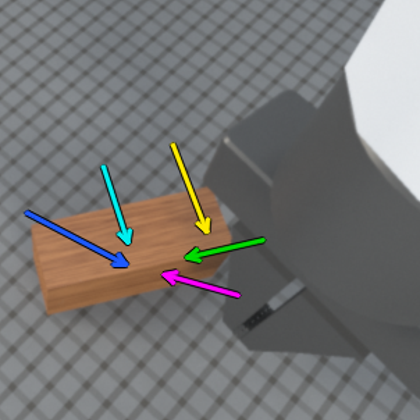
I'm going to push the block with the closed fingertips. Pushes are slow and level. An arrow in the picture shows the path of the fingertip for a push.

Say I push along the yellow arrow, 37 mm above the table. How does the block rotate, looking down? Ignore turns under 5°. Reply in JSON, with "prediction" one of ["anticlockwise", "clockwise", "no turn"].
{"prediction": "clockwise"}

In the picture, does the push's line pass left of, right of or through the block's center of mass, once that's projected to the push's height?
Right of it

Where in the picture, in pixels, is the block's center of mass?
(126, 252)

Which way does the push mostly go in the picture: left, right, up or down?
down

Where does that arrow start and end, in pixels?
From (172, 144) to (206, 231)
